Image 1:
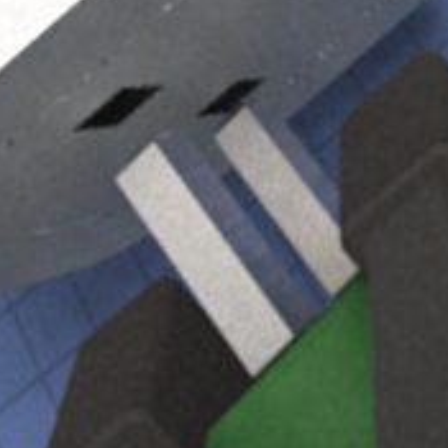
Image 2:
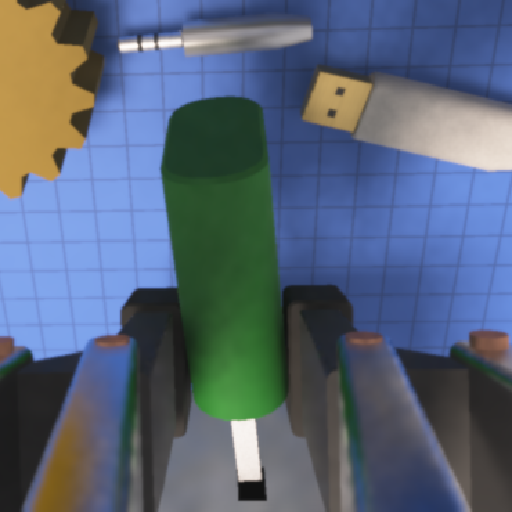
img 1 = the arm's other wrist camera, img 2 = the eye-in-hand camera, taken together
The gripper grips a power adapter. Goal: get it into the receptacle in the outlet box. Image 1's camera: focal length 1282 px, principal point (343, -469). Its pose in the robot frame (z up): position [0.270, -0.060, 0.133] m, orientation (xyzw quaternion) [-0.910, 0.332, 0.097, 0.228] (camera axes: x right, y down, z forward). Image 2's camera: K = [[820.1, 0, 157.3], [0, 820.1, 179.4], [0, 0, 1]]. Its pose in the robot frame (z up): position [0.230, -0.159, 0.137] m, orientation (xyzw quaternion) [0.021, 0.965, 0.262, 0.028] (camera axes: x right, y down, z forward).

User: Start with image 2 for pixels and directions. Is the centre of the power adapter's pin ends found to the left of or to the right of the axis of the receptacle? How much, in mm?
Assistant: 0.0 mm
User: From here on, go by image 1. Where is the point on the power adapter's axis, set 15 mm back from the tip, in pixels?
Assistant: (308, 280)
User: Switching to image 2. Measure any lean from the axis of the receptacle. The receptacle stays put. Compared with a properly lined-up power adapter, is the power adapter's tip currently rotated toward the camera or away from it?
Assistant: The tip is rotated 6.2° toward the camera.
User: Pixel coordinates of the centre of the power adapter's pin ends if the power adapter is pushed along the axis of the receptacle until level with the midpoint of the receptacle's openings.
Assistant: (248, 437)
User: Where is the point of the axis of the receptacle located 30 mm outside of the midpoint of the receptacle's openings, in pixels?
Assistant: (246, 320)
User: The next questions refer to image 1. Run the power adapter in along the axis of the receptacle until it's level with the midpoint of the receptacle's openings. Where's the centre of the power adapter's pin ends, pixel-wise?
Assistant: (180, 102)
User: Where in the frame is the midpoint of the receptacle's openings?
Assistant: (180, 102)
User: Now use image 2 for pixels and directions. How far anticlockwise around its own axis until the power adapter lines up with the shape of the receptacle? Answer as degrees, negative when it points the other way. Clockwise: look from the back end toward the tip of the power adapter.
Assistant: 1.2
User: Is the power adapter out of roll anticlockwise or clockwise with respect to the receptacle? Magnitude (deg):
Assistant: 1.2 deg clockwise
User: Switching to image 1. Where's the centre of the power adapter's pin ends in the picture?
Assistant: (195, 128)
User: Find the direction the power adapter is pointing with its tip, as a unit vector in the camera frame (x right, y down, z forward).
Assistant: [-0.66, -0.65, 0.38]
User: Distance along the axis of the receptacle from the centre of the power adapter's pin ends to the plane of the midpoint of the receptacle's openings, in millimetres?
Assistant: 2.6 mm
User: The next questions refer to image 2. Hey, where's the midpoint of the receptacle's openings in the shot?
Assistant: (248, 437)
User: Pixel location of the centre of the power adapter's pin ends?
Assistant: (248, 428)
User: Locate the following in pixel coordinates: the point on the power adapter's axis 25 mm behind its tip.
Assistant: (236, 321)
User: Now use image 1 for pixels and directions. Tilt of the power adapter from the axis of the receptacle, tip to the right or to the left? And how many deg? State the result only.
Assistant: 6.1 deg left
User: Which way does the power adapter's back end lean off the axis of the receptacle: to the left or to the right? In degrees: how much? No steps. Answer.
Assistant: 6.1 deg right
